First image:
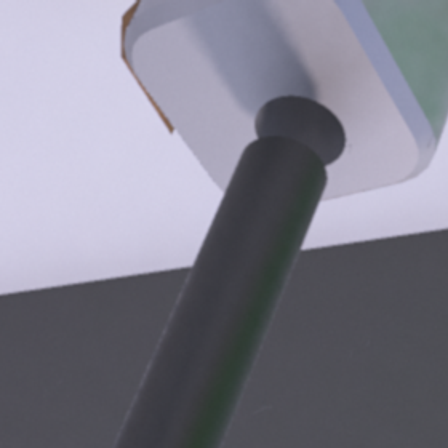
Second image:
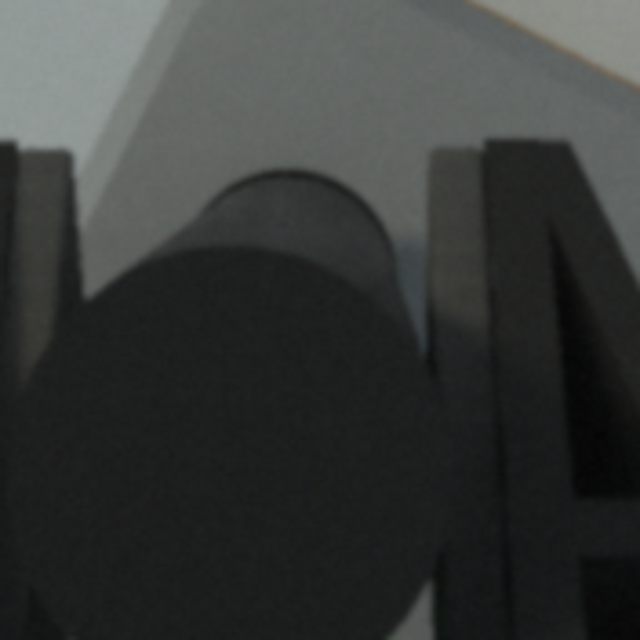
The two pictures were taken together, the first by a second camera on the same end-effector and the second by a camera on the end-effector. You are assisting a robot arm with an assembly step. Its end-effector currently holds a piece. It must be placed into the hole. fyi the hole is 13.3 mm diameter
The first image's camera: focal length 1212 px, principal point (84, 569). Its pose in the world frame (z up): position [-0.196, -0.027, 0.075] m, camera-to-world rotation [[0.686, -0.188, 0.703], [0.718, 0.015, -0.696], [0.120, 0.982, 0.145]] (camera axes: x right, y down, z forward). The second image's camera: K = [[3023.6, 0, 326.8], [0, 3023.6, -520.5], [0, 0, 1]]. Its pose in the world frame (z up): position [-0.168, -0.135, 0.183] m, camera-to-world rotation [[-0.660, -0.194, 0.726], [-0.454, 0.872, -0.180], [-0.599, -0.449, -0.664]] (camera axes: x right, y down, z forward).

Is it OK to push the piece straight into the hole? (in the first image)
Yes. It's lined up and straight, so slide it straight in.
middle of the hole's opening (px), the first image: (299, 133)
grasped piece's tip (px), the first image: (283, 170)
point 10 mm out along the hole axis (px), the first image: (277, 186)
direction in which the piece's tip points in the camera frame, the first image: [0.37, -0.86, 0.36]
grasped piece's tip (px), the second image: (286, 288)
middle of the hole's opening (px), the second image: (287, 282)
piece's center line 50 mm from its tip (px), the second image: (265, 358)
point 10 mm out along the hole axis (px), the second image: (284, 292)
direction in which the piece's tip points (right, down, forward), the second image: [0.00, 0.20, 0.98]
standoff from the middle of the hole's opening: 7.1 mm
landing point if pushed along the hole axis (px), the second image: (288, 281)
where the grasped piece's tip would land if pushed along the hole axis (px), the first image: (299, 133)
